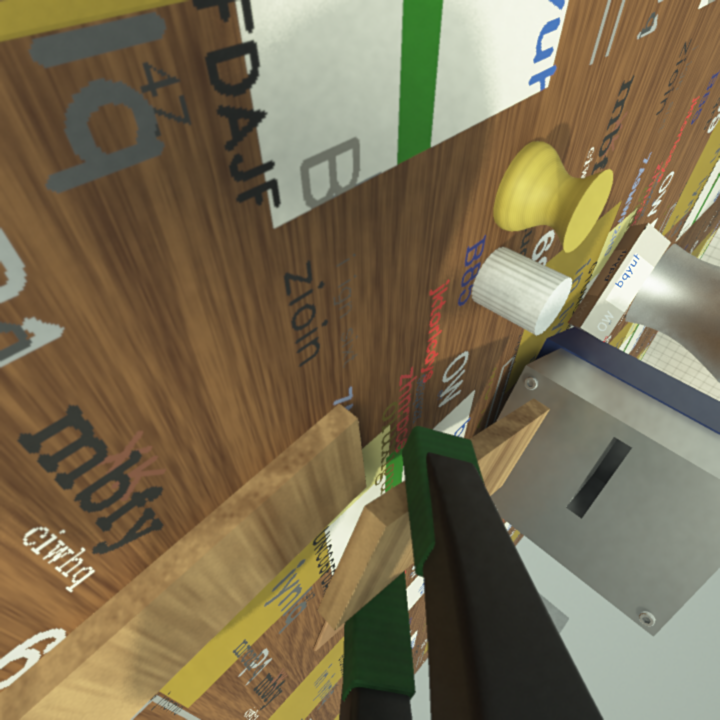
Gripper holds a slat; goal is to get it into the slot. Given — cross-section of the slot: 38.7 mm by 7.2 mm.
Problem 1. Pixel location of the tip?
(517, 443)
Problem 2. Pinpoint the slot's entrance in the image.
(597, 479)
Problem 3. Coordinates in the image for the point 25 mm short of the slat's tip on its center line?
(487, 466)
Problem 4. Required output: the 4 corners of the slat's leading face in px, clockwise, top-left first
(534, 398), (550, 408), (502, 485), (488, 474)
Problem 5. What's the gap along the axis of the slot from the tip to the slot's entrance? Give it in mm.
29.9 mm
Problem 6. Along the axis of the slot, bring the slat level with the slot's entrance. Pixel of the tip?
(546, 421)
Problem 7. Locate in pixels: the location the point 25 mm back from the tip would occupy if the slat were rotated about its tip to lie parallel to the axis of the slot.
(487, 466)
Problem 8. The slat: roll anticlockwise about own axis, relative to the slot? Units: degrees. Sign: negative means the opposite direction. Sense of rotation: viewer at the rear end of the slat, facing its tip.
-1
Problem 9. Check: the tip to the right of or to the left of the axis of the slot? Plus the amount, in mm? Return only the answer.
Left, 21.8 mm
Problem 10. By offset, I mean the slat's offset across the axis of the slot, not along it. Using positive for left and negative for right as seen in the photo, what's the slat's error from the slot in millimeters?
+21.8 mm
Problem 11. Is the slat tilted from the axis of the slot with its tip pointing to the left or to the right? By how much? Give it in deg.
0°
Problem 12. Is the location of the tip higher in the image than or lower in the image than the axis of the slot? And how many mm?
Higher, 19.2 mm
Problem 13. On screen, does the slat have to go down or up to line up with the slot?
Down
